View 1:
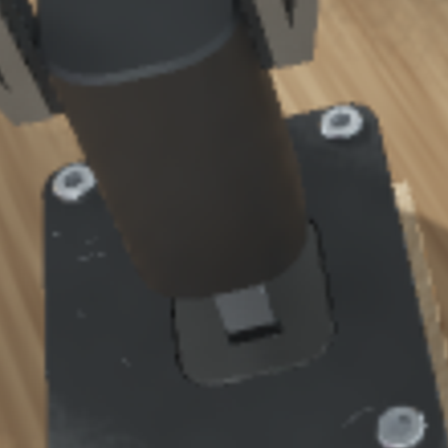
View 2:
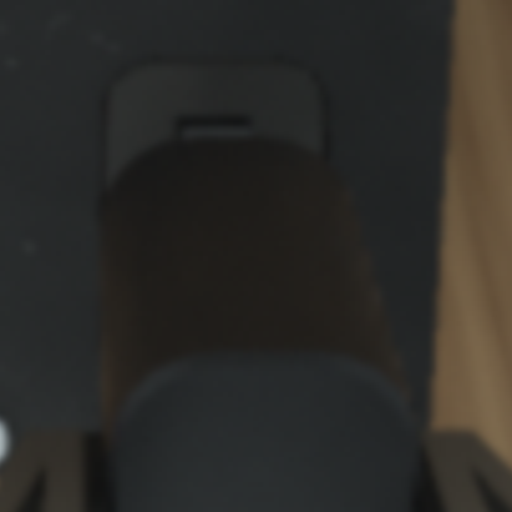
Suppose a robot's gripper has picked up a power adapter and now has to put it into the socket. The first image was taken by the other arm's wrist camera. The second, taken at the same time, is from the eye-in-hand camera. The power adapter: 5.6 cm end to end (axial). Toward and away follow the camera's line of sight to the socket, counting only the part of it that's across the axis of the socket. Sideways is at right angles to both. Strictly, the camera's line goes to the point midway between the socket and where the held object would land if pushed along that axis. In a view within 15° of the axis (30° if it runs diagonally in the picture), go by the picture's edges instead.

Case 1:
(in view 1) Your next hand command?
It's lined up and straight, so guide it straight in.
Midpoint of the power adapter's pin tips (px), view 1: [246, 287]
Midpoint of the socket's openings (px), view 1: [249, 294]
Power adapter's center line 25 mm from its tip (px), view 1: [203, 171]
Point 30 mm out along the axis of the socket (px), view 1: [197, 154]
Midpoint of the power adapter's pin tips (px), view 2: [213, 195]
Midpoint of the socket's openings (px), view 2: [213, 188]
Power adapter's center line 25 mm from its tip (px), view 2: [232, 315]
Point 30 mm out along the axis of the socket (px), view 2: [235, 334]
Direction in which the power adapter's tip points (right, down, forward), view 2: [0.00, -0.31, 0.95]
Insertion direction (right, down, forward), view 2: [0.00, -0.31, 0.95]
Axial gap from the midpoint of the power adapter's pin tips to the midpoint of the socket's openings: 1.7 mm
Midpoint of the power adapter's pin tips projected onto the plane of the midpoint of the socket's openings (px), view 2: [212, 188]
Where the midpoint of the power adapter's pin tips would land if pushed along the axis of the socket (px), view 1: [249, 294]
